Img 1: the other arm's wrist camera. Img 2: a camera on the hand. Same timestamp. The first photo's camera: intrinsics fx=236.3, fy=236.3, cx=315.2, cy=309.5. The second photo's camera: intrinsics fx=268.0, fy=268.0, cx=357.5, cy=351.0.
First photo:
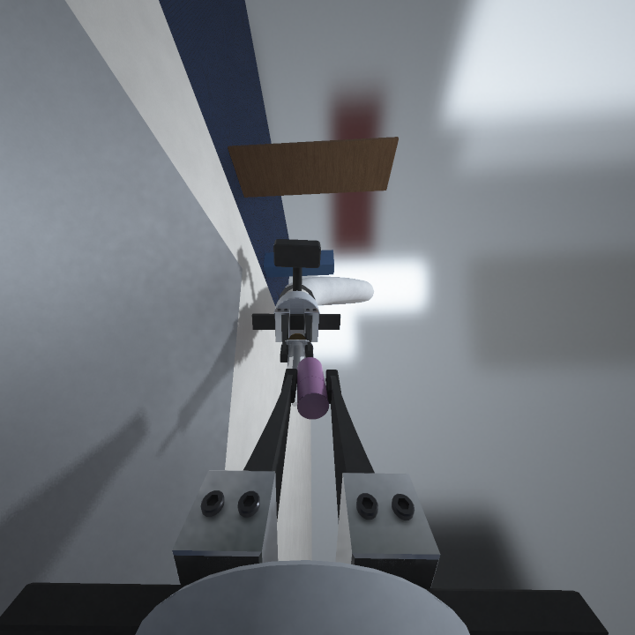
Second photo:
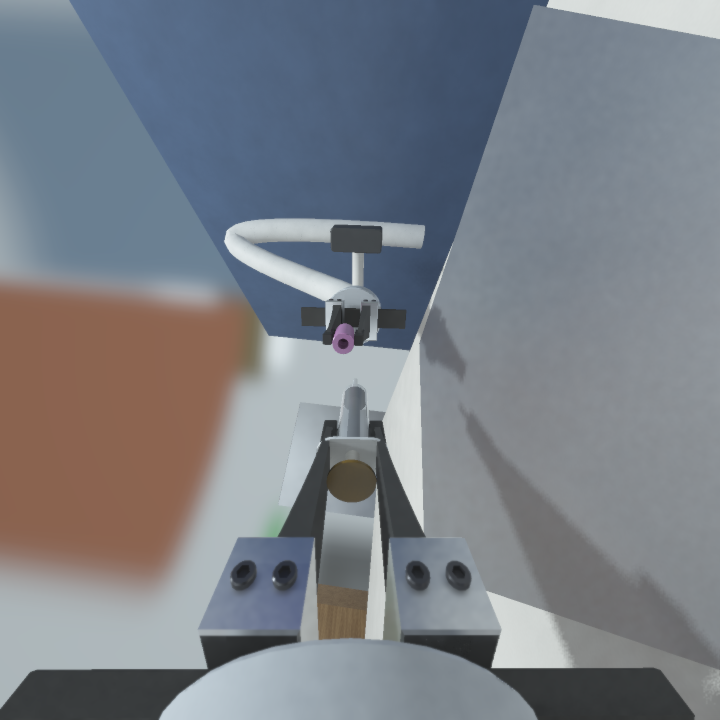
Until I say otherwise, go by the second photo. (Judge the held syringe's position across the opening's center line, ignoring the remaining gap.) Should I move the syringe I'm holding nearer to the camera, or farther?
I should move it nearer.
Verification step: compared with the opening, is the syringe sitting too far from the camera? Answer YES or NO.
YES
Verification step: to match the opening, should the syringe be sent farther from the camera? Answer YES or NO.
NO
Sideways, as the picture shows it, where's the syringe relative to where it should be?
Too far right
